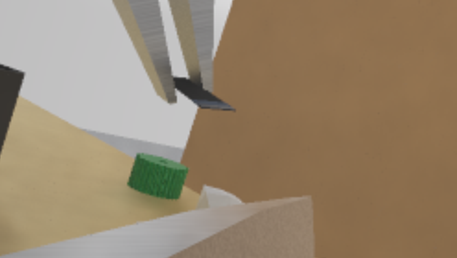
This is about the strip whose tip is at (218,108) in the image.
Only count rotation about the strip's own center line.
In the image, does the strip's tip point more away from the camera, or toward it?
Toward

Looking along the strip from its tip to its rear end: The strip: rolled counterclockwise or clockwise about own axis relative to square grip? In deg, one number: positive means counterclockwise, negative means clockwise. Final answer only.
-20.2
